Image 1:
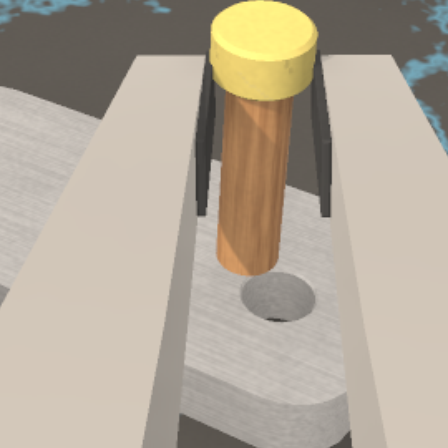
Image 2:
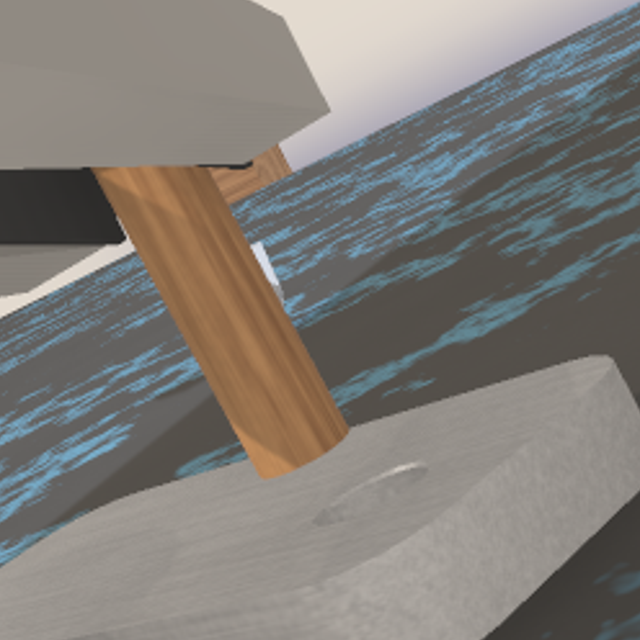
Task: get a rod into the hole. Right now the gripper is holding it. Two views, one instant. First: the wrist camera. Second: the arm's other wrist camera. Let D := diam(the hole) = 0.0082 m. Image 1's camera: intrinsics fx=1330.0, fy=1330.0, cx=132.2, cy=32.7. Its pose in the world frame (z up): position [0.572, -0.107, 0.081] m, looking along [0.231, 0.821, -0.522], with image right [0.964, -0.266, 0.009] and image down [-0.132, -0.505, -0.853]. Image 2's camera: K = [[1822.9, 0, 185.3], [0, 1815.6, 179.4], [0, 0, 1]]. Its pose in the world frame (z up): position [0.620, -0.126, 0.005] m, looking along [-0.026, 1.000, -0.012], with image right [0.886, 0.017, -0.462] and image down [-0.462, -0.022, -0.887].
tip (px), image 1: x=247, y=253
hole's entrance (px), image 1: x=278, y=294
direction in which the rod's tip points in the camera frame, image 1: [-0.01, 0.83, 0.56]
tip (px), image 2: x=304, y=452
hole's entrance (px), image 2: x=371, y=493
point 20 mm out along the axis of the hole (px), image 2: x=231, y=227
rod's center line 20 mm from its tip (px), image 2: x=164, y=195
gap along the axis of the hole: 3.9 mm
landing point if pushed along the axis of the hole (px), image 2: x=330, y=503
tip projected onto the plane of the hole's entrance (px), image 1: x=245, y=280

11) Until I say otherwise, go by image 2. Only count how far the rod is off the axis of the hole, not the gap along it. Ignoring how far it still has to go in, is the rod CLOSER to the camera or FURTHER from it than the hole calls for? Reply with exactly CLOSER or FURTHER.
FURTHER

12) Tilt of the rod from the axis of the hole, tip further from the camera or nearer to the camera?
further

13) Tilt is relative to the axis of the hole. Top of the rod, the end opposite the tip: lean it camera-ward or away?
Away

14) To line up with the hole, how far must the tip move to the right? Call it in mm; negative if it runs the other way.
+2.7

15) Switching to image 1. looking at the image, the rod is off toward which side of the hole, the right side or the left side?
the left side

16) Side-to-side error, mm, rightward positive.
-3.8 mm
